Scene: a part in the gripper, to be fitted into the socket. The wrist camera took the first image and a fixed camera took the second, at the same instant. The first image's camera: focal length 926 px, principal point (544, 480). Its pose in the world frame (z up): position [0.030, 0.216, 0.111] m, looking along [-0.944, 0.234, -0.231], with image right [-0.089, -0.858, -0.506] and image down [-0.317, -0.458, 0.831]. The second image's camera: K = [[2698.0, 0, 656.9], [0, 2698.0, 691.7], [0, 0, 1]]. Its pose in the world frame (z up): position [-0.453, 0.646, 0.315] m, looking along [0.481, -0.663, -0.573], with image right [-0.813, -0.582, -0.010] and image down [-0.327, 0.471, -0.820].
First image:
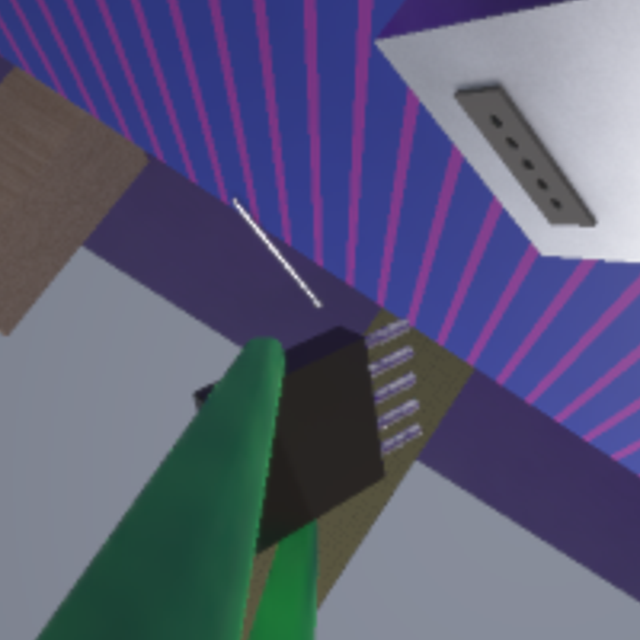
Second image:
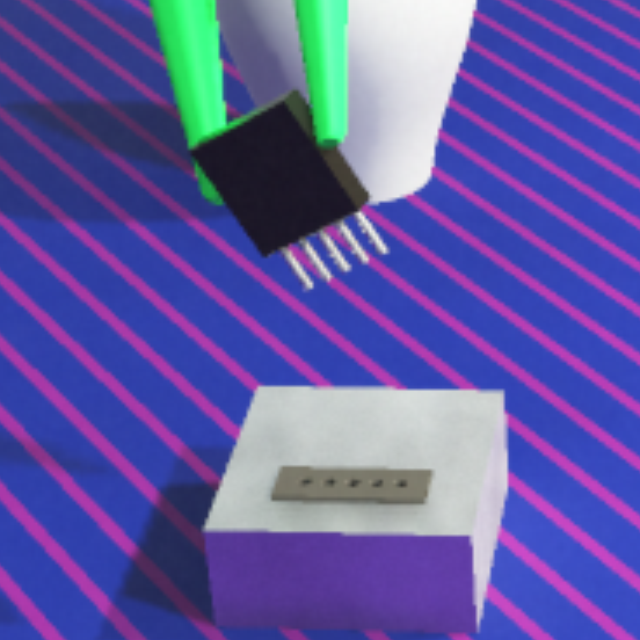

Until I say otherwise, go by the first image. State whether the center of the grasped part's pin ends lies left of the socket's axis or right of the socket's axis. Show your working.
Tip at (412, 378), socket at (526, 164)
Gap along the axis ≈ 46.5 mm
Pushed straight in, it lands at (552, 169)
Its miss has a component of 24.5 px right
Scale that way ≈ 5.64 px/mm
Offset = 24.5 / 5.64 = 4.3 mm
=> Right
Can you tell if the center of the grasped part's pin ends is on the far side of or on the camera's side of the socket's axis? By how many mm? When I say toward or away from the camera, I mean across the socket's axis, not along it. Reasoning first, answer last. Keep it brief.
The first image: tip at (412, 378), socket at (526, 164)
The second image: tip at (346, 270), socket at (352, 482)
Let g be the gap along the axis, d the offset away from the first image's camera, and s the offset to the right in the first image
s ≈ 4.3 mm
In the first image it looks 38.9 mm out along the axis: 0.88 g + 0.48 d - 0.01 s = 38.9
In the second image it looks 42.9 mm out along the axis: 0.86 g - 0.47 d + 0.18 s = 42.9
Solving: g = 46.6 mm, d = -4.3 mm
=> Camera's side, 4.3 mm
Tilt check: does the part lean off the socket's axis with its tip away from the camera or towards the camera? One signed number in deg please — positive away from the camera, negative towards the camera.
22
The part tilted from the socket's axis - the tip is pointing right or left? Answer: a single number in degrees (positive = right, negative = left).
23
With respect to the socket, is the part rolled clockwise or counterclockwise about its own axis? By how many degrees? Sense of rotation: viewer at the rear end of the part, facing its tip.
Clockwise, 15°
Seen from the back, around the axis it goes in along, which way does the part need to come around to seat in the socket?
Counterclockwise
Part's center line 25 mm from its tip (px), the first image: (290, 443)
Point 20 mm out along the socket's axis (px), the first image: (468, 248)
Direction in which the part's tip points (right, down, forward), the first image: [0.65, -0.46, 0.60]
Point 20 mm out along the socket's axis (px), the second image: (344, 399)
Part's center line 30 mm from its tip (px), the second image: (260, 147)
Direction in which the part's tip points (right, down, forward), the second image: [0.52, 0.76, 0.40]
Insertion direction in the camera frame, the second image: [0.01, 0.82, 0.57]
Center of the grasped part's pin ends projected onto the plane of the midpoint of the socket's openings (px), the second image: (362, 468)
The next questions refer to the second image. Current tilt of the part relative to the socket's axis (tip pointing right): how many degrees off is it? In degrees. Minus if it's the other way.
30
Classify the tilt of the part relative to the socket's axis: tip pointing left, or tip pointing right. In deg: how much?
Right, 30°
